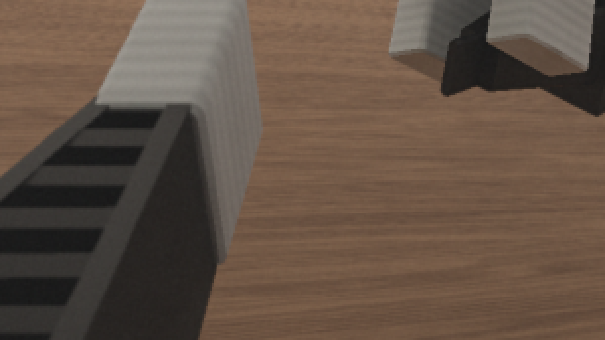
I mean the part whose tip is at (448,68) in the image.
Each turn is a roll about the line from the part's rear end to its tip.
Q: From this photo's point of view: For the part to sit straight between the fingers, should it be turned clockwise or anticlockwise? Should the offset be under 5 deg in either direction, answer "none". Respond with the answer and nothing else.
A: Anticlockwise
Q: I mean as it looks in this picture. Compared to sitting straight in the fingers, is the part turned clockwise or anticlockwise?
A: Clockwise
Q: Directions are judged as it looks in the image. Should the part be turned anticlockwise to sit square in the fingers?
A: Yes
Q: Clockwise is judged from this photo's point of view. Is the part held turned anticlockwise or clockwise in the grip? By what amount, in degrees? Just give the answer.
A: Clockwise, 29 deg
